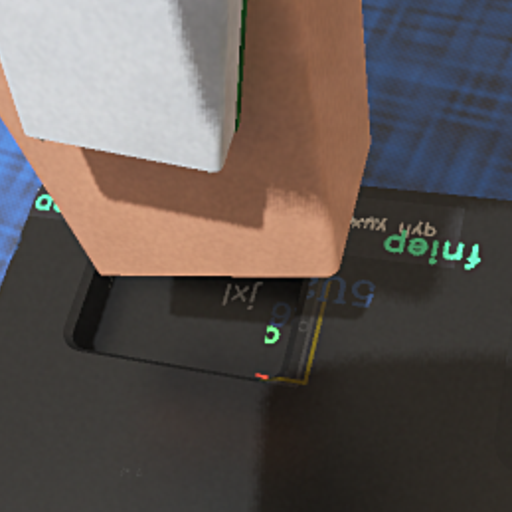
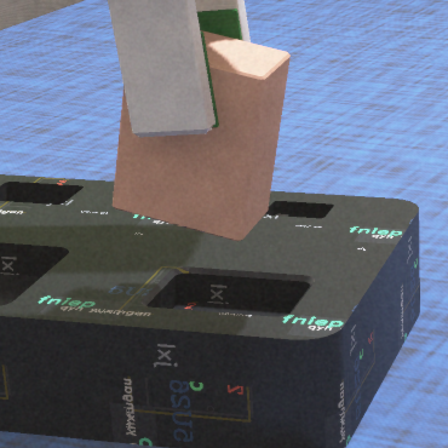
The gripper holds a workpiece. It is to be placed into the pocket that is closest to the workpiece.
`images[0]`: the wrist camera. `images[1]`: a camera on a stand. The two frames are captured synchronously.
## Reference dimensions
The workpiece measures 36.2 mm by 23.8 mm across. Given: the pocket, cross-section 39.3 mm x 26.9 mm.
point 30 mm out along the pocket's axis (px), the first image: [159, 160]
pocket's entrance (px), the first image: [187, 294]
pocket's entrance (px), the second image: [229, 290]

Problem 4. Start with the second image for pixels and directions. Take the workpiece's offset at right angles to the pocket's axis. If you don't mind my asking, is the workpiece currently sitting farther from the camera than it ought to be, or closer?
farther
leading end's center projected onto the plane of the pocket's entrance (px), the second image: [196, 287]

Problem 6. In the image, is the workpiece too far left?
Yes

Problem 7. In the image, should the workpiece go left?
No
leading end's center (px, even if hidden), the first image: [228, 211]
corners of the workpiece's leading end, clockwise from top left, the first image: [144, 159], [367, 142], [333, 276], [101, 274]
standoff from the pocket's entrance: 22.4 mm

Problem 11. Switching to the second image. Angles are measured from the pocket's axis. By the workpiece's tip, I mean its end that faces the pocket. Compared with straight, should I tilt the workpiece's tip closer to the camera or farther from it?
Closer to the camera.

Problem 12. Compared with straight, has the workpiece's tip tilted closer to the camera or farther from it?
Farther from the camera.
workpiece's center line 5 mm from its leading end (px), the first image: [219, 183]

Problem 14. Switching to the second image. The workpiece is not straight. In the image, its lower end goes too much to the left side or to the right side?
left

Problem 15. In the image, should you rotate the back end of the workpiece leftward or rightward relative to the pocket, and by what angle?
Leftward, 10°
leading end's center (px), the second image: [191, 209]
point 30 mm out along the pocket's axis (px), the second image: [222, 185]
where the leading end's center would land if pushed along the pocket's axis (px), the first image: [237, 303]

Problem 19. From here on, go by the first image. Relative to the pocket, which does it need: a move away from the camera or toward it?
away

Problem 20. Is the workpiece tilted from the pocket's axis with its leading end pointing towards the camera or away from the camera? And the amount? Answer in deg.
6 degrees towards

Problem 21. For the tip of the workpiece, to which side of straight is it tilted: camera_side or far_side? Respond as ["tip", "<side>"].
["tip", "camera_side"]

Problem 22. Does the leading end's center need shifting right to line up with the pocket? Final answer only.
no
